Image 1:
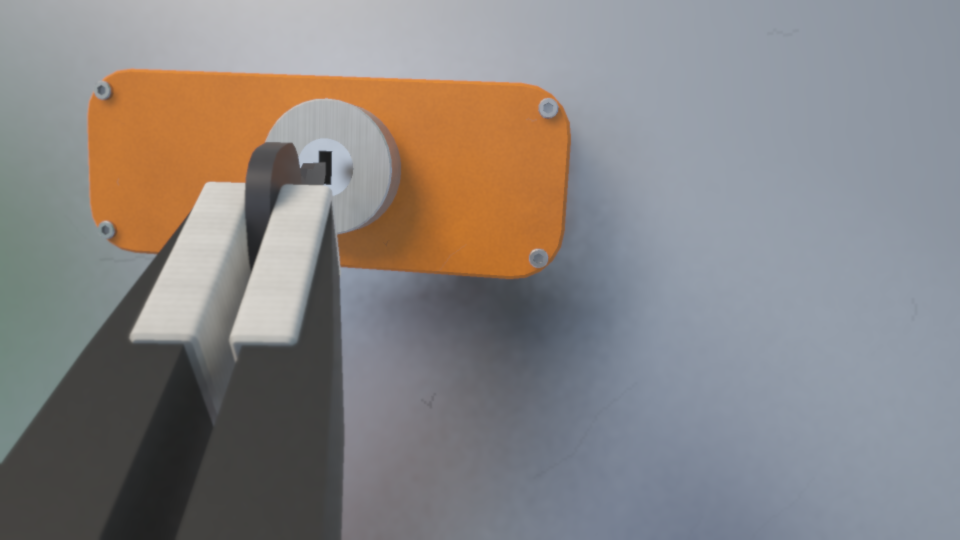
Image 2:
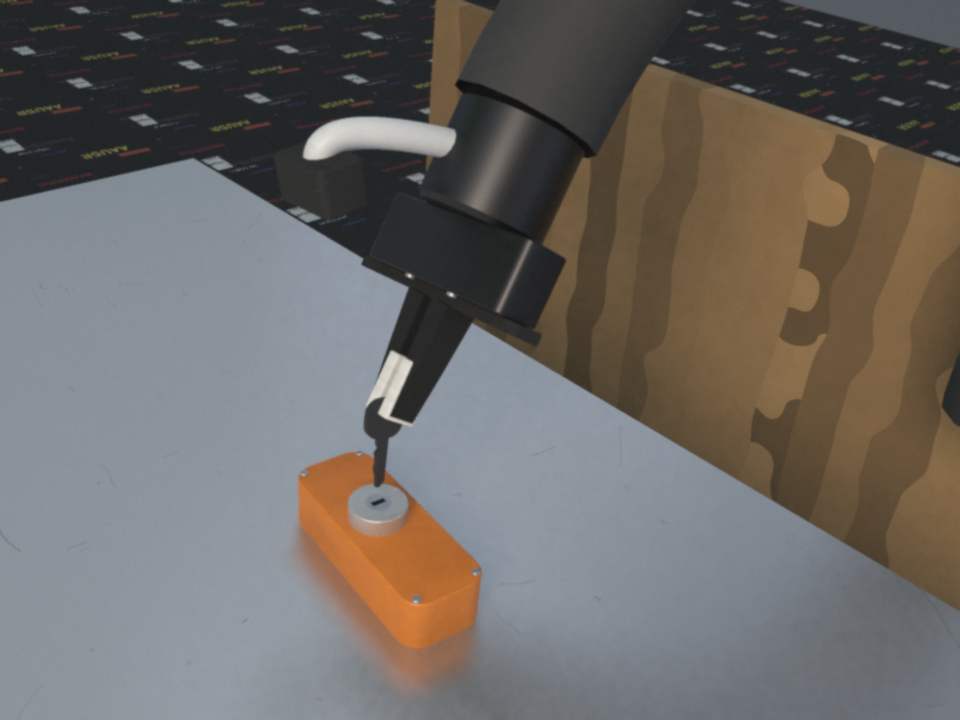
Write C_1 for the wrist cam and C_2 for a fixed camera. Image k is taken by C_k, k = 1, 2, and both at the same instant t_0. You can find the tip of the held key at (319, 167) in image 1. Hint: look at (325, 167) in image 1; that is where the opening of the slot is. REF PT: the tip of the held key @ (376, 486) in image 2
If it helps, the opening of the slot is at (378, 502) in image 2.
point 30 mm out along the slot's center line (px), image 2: (380, 453)
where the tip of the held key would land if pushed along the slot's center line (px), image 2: (376, 500)
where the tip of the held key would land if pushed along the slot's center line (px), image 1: (333, 167)
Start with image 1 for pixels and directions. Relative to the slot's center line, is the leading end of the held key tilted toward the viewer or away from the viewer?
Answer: away
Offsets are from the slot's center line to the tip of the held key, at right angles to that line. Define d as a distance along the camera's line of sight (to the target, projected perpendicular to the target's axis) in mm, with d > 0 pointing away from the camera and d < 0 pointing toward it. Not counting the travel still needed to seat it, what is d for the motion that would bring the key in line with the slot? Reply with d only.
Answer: 1.9
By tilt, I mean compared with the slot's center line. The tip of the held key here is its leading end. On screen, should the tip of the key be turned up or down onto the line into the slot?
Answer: down
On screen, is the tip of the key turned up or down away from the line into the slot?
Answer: up
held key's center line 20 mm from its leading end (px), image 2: (380, 448)
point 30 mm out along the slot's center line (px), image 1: (265, 166)
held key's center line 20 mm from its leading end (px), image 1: (299, 189)
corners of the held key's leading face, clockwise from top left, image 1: (313, 162), (325, 162), (325, 172), (314, 171)
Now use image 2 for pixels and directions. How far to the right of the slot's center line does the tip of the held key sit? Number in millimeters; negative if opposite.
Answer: -1.2
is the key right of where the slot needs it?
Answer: no
